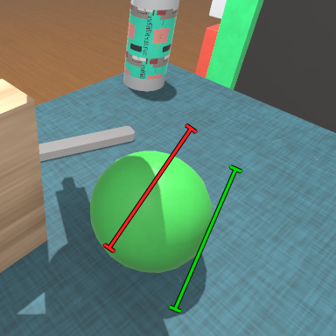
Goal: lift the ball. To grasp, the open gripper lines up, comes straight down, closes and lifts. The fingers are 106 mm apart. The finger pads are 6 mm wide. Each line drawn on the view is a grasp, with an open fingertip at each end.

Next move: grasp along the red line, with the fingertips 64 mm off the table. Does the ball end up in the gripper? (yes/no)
no
